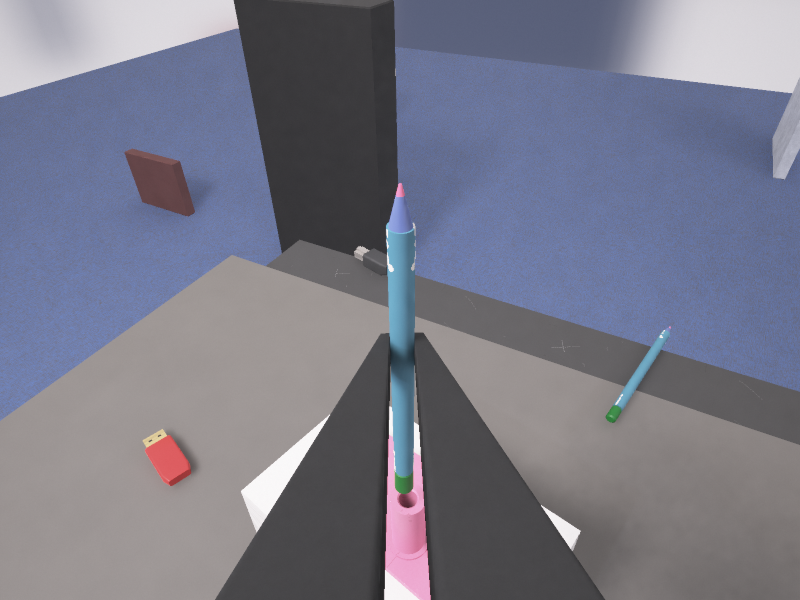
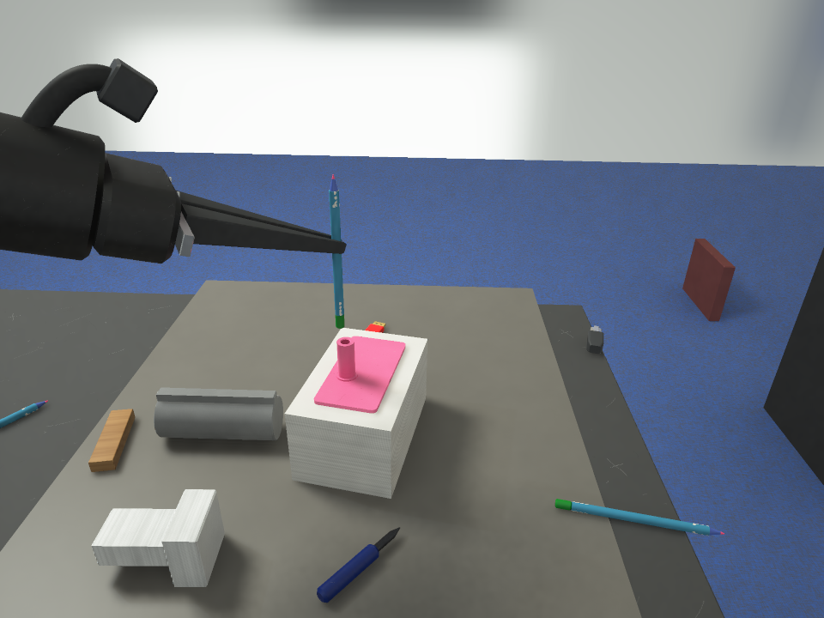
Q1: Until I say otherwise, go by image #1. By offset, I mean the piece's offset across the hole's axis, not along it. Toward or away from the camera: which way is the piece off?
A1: Toward the camera
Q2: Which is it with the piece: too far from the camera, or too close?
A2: Too close to the camera, 3.2 mm.
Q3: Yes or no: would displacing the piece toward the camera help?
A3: No
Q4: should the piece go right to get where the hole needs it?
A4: yes
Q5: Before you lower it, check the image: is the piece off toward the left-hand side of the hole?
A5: Yes
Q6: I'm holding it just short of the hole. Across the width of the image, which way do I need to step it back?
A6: To the right.
